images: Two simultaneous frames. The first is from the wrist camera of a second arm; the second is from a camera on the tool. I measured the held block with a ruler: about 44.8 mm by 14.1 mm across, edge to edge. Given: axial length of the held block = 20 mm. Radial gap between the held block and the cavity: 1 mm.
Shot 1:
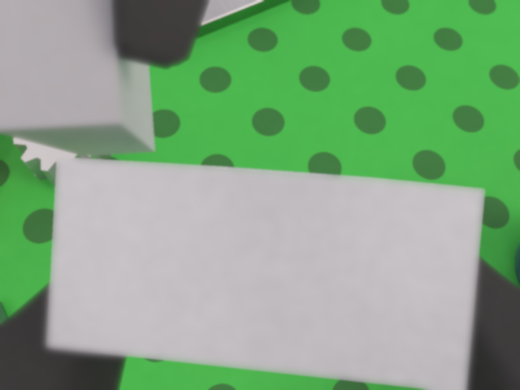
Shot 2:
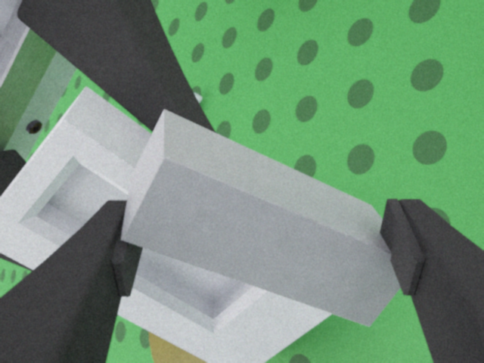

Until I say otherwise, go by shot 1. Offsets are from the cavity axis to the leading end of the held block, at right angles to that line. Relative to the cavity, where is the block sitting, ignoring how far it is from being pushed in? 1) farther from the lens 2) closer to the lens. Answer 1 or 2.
1
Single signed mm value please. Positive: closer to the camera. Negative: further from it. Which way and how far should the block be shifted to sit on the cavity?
11
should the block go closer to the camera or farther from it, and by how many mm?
closer to the camera, 11 mm
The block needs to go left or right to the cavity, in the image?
Right
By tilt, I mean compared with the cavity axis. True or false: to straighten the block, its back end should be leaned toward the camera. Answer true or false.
true
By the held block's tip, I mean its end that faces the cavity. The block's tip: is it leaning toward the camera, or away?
toward
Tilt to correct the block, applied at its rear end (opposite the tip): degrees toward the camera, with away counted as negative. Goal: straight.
3.0°
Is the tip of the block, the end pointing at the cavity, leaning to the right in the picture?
Yes
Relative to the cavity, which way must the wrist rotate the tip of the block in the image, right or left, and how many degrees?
Left, 7.7 degrees
